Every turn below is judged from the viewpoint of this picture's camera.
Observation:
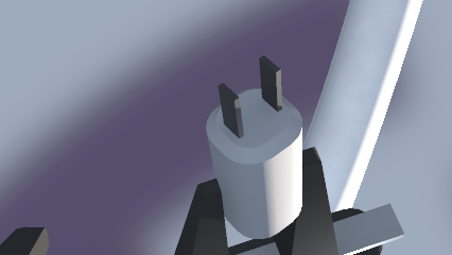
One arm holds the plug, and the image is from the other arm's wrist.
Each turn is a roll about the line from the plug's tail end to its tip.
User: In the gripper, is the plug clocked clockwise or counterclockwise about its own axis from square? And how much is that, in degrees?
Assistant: Counterclockwise, 20°

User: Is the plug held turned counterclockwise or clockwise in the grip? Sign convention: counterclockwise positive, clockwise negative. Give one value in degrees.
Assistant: 20
